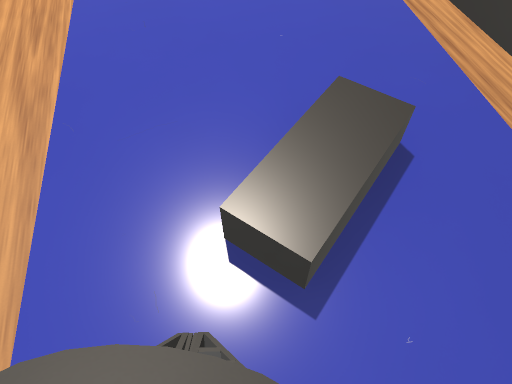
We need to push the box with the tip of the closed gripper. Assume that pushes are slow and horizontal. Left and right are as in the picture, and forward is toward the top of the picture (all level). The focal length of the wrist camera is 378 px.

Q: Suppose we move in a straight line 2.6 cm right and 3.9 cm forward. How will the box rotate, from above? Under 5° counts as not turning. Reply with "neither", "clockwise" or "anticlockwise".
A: neither

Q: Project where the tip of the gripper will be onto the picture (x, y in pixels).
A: [270, 240]

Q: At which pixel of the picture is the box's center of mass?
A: [323, 169]

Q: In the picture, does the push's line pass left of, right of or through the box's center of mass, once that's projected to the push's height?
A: Through it
